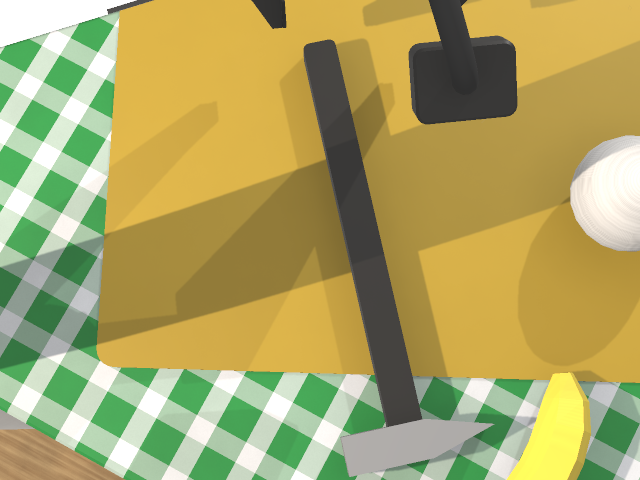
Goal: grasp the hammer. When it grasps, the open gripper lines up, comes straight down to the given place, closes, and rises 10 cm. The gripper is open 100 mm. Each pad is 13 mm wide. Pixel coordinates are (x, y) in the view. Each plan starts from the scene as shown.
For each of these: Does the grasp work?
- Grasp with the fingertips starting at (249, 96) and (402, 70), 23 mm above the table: No
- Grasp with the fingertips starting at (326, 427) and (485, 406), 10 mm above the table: Yes
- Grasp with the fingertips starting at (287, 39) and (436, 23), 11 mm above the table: No
